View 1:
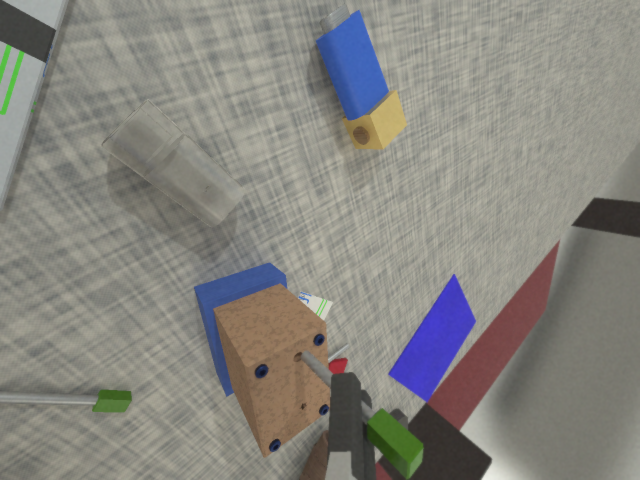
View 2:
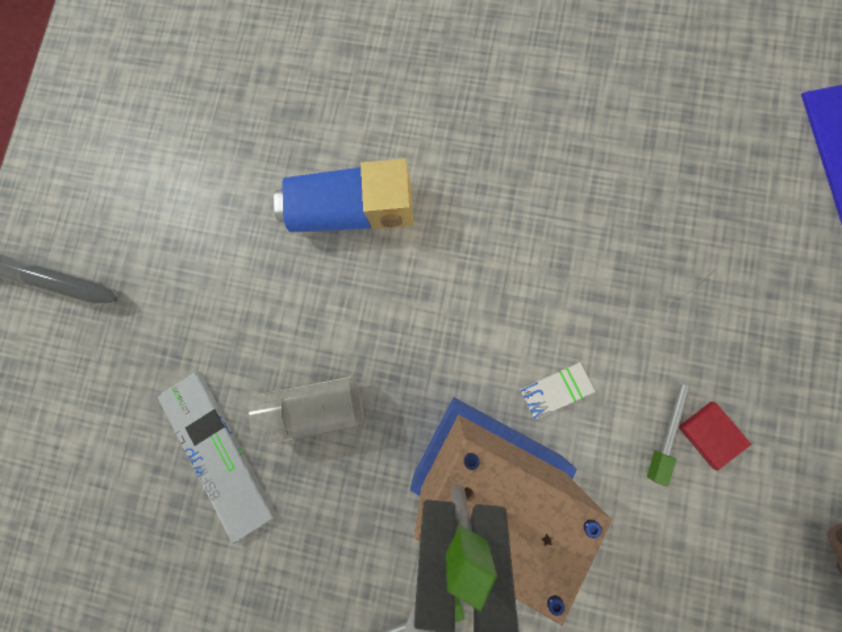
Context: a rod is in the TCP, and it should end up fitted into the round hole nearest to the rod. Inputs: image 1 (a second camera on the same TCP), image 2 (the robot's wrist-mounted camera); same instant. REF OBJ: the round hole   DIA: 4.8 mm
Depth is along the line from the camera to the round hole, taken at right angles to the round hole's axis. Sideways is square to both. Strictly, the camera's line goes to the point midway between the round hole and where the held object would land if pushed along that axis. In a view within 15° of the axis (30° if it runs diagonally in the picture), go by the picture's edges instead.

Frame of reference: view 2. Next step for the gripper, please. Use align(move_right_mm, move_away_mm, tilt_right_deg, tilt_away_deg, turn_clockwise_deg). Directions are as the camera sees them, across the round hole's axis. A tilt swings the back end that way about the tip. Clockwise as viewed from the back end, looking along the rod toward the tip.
align(2.9, 3.2, -1, 4, 0)
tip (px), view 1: x=305, y=355
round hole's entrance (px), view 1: x=298, y=357
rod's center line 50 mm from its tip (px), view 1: x=411, y=458
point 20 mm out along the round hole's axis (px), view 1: x=325, y=389
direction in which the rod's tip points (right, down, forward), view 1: [-0.62, -0.23, 0.75]
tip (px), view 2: x=458, y=491
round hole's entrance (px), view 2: x=467, y=494
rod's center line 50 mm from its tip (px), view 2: x=471, y=580
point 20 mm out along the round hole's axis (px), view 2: x=472, y=523
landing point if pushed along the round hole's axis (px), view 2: x=457, y=486
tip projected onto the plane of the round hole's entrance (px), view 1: x=299, y=348
